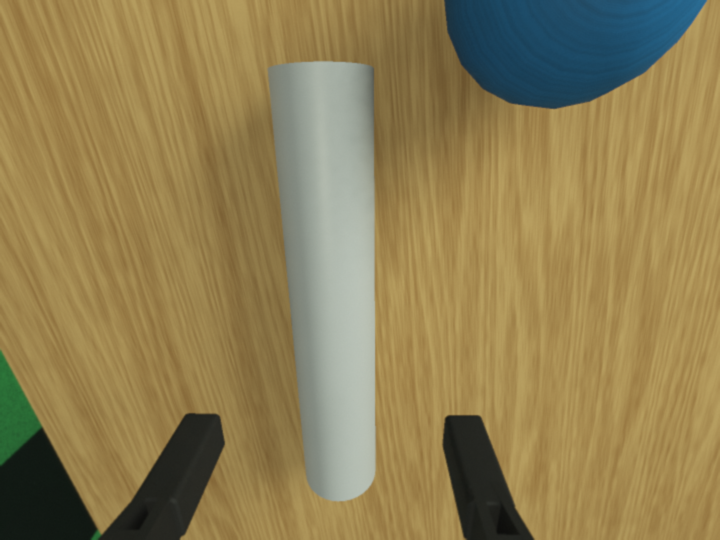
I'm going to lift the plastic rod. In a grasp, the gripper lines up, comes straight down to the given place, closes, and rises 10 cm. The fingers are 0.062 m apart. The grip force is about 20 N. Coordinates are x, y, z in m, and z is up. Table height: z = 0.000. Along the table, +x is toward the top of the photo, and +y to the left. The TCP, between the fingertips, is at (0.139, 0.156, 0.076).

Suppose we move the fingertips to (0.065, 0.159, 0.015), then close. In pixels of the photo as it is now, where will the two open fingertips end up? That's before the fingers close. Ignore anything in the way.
(280, 451) and (403, 452)

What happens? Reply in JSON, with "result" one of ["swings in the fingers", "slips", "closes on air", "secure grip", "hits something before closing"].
{"result": "secure grip"}
